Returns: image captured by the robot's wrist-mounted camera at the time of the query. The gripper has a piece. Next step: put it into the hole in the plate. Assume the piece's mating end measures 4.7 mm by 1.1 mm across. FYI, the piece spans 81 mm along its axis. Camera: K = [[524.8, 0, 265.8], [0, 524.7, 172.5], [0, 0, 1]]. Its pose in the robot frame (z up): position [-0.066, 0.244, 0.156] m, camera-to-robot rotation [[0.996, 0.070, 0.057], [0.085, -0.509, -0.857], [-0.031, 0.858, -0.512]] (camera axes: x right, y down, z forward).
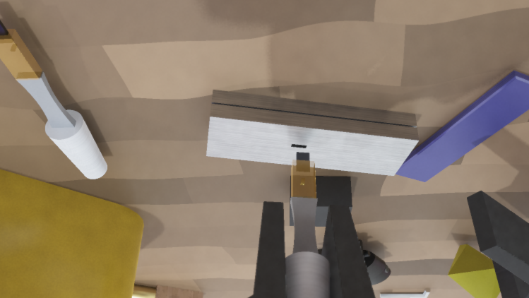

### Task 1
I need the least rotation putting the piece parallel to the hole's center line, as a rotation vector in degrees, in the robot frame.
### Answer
[17, 2, 0]
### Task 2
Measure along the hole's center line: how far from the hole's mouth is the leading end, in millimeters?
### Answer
2.9 mm
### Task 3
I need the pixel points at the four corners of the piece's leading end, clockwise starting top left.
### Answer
[296, 151], [309, 152], [309, 155], [296, 154]
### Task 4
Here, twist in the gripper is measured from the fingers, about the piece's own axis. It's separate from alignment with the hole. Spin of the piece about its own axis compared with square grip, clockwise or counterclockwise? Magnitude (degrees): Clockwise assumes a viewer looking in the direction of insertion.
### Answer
Can't tell exactly from this view: somewhere between 7.0° clockwise and 25.0° counterclockwise. I'd look again from closer, or from another side.
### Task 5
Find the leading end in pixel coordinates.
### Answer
[302, 153]
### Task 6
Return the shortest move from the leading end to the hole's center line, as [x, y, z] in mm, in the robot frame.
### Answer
[-1.4, 0.1, 0.0]
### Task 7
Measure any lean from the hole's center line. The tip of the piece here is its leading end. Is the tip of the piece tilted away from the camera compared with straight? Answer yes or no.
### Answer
yes
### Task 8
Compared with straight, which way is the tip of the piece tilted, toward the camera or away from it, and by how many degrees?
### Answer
Away from the camera, 17.2°
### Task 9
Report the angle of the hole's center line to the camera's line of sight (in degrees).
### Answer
56.2
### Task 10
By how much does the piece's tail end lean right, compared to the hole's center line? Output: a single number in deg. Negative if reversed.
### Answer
0.6
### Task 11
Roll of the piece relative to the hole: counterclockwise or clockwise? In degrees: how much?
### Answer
Can't tell exactly from this view: somewhere between 14.0° clockwise and 18.0° counterclockwise. I'd look again from closer, or from another side.
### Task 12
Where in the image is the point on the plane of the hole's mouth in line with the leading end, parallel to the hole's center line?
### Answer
[302, 146]
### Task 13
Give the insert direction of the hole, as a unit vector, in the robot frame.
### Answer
[0.00, 0.00, -1.00]
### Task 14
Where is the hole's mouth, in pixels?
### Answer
[298, 146]
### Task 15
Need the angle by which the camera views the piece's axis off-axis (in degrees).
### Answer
39.8
